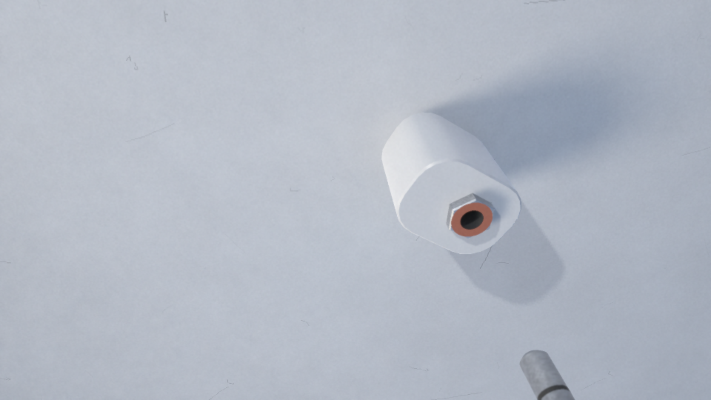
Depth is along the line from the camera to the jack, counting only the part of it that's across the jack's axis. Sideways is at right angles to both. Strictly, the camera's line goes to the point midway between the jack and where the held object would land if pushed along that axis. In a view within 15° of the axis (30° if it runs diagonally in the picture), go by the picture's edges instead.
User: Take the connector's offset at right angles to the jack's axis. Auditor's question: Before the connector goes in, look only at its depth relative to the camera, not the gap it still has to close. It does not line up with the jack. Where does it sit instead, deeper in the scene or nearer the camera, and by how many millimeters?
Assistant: Deeper in the scene, 3.9 mm

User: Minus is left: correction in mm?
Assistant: 1.7 mm

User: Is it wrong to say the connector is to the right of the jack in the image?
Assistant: Yes

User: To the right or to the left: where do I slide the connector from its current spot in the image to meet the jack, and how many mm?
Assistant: To the right, 1.7 mm
